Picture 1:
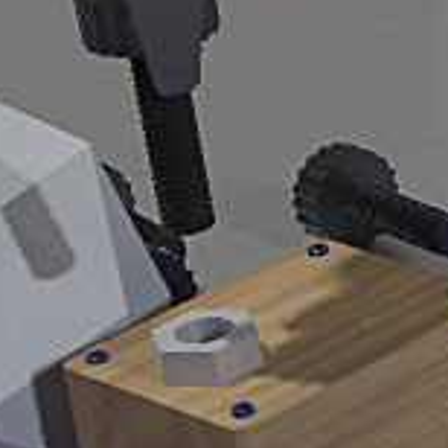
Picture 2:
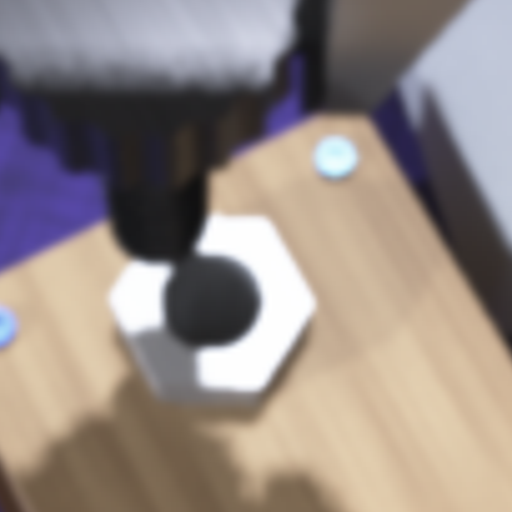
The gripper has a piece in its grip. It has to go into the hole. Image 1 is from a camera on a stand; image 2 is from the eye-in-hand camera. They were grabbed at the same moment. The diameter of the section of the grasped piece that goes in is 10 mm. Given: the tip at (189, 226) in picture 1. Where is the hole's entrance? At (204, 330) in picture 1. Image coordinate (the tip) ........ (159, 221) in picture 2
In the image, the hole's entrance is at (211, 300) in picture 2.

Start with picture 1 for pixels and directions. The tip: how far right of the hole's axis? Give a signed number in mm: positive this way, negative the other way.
0.6

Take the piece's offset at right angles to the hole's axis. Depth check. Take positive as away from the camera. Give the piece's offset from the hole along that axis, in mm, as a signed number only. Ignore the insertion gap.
-4.6

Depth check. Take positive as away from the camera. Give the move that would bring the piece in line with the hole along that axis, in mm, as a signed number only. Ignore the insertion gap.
+4.6

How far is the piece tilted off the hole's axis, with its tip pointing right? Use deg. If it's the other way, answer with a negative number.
1
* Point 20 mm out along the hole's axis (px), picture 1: (186, 231)
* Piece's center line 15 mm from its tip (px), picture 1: (174, 149)
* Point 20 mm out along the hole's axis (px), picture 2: (208, 233)
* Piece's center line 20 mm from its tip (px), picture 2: (152, 135)
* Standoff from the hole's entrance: 22.9 mm
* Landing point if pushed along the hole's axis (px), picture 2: (167, 300)
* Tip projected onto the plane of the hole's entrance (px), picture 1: (209, 339)

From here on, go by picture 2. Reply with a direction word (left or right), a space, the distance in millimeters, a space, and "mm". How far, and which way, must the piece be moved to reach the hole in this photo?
right 4.6 mm

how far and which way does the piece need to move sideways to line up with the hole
4.6 mm right
